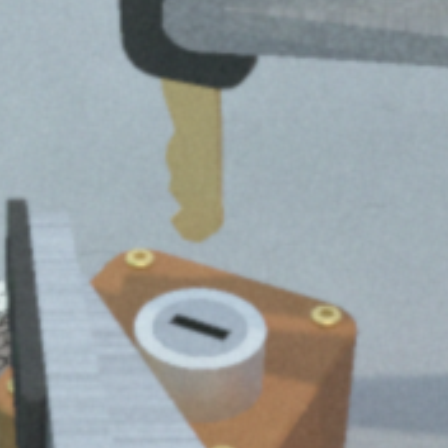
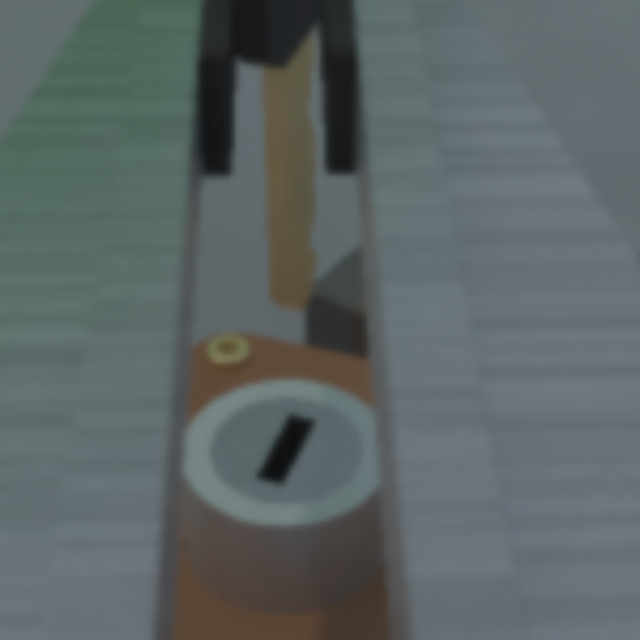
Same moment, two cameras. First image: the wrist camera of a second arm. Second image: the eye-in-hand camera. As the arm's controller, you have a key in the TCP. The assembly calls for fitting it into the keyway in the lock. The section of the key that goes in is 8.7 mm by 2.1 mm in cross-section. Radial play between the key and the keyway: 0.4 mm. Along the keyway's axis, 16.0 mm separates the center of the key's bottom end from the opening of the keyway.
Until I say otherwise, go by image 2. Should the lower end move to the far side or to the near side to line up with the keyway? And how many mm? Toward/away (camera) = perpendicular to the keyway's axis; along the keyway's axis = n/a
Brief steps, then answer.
Image 2: lower end at [296, 302], keyway at [286, 449]
Image 1: lower end at [194, 237], keyway at [199, 327]
Let g be the gap along the axis, d the offset away from image 2's camera, and s the offset to the right in image 2
s ≈ 1.0 mm
In image 2 it looks 12.9 mm out along the axis: 0.75 g + 0.66 d = 12.9
In image 1 it looks -1.3 mm across the axis (right is positive): -1.0 d + 0.09 s = -1.3
Solving: g = 16.0 mm, d = 1.4 mm
Answer: Near side, 1.4 mm
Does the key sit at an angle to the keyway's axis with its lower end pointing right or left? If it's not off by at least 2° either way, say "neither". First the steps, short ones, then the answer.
Lower end at [296, 302]
20 mm back along its center line: [291, 111]
If it were straight, that would be at [295, 116]
The difference has a component of 4.4 px left
At about 11.31 px/mm, that's 4.4 / 11.31 = 0.4 mm
Its top leans asin(0.4 / 20) = 1° that way, so its lower end points right
Answer: neither
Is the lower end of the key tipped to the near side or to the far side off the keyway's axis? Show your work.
Lower end at [296, 302]
20 mm back along its center line: [291, 111]
If it were straight, that would be at [295, 116]
The difference has a component of 5.1 px to the far side
At about 5.93 px/mm, that's 5.1 / 5.93 = 0.9 mm
Its top leans asin(0.9 / 20) = 3° that way, so its lower end points to the near side
Answer: Near side
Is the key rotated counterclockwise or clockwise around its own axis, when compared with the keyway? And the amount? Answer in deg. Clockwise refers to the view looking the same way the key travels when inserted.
Counterclockwise, 2°
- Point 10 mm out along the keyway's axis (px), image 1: [201, 275]
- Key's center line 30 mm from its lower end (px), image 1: [189, 61]
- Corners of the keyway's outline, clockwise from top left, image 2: [289, 414], [316, 420], [283, 486], [254, 479]
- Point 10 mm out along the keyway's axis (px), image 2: [285, 364]
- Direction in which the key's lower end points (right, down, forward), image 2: [0.01, 0.93, 0.36]
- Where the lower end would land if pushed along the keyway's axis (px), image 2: [296, 439]
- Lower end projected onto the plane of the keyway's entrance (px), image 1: [191, 322]
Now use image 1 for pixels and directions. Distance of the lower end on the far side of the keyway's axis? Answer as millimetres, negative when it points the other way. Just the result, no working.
1.1
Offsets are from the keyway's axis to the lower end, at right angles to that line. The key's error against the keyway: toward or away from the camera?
Away
